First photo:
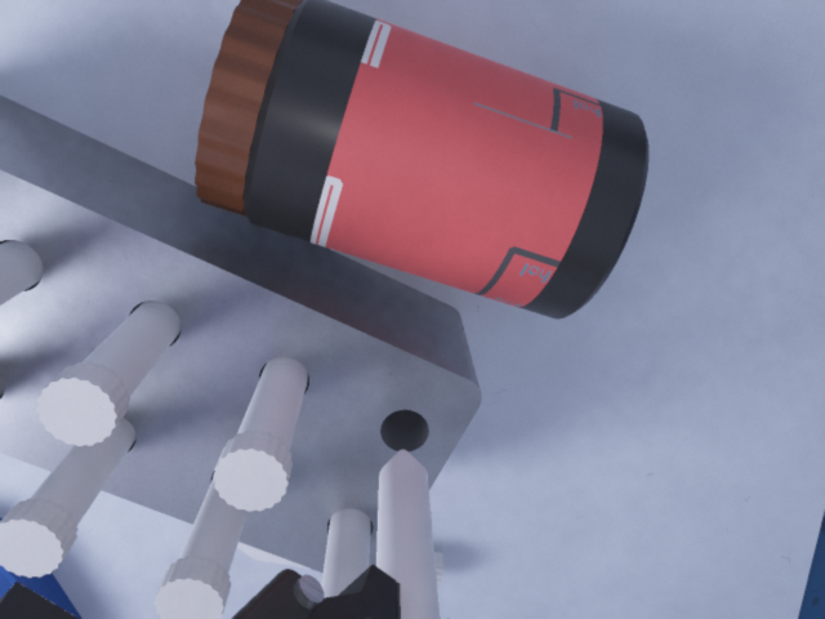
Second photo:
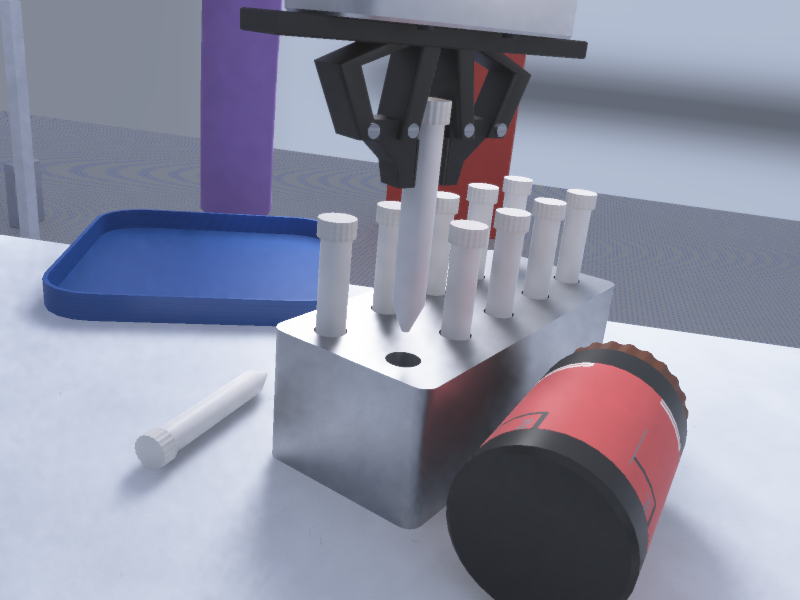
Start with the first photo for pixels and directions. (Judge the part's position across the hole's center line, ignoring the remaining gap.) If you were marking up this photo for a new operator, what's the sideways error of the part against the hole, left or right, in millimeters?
Left, 0.7 mm

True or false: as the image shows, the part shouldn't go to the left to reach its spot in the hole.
True

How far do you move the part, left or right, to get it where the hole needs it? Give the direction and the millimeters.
0.7 mm right
